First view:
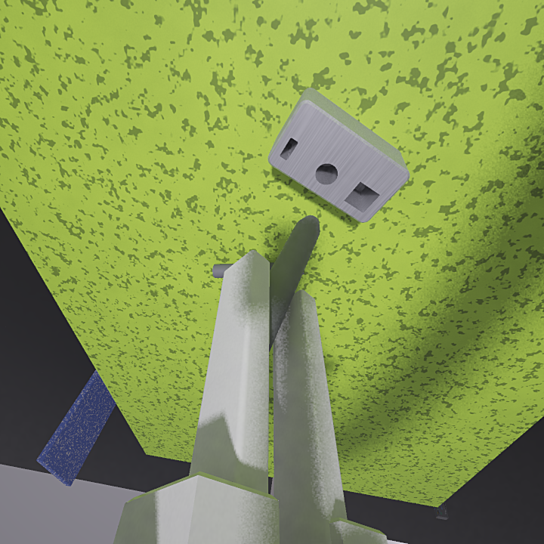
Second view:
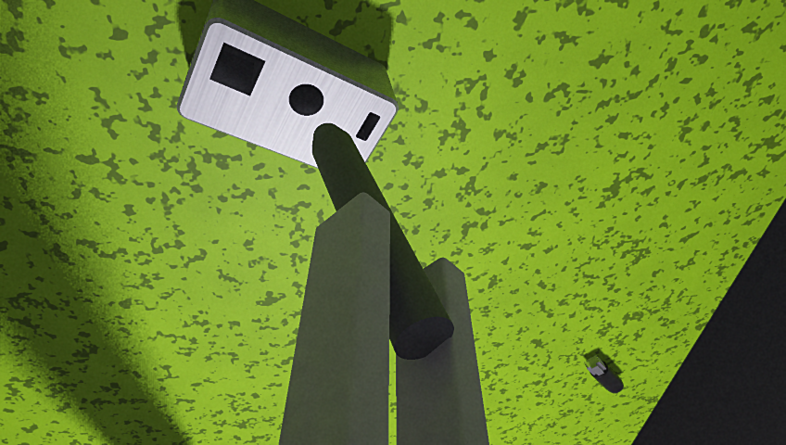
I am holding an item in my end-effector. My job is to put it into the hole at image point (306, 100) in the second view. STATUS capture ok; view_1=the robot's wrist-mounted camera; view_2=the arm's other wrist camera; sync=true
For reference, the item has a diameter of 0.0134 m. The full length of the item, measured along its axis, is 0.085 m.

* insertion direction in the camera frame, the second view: [-0.15, -0.64, 0.75]
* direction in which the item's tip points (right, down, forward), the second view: [-0.33, -0.62, 0.71]
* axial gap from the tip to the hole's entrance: 43 mm
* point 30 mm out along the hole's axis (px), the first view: [325, 196]
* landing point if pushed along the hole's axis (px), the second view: [320, 77]

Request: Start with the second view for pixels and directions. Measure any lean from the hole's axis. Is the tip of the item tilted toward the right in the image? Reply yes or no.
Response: no
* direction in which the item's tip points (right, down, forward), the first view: [0.33, -0.59, 0.74]

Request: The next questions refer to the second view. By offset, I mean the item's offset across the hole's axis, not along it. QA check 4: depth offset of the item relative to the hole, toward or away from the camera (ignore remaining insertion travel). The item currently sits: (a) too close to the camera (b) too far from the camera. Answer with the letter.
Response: a

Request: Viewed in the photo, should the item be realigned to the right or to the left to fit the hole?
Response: Left

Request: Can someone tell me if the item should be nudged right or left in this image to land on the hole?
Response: It should be nudged left.
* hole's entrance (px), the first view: [326, 174]
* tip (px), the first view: [311, 222]
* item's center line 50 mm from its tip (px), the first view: [282, 279]
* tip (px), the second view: [326, 134]
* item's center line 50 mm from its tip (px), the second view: [373, 233]
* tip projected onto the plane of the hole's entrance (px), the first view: [315, 187]
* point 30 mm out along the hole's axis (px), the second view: [308, 139]

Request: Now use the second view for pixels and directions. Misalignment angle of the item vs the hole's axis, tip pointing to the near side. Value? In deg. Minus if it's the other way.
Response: 0
